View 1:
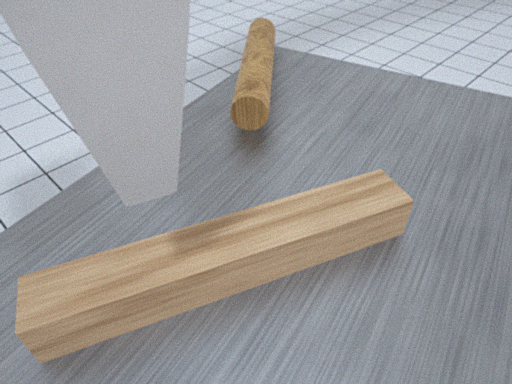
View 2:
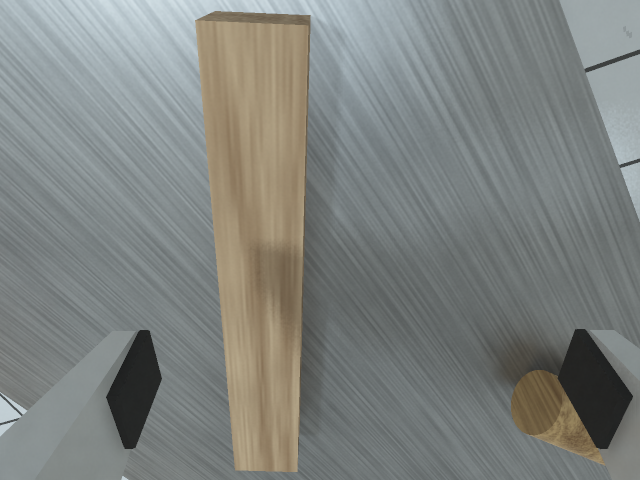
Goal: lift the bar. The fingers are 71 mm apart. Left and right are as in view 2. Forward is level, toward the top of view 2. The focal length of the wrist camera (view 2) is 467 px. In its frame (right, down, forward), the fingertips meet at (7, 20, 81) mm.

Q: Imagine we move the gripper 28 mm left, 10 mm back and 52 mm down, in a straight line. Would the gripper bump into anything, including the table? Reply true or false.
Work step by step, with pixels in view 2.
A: Path of the gripper's tip: (360, 353) to (244, 247)
Height above the table: 63 mm to 11 mm
Nothing is in the way.
Answer: false

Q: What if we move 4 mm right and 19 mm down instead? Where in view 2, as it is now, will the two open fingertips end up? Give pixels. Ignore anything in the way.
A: (202, 289) and (542, 287)

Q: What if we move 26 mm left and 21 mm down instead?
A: (66, 283) and (399, 281)
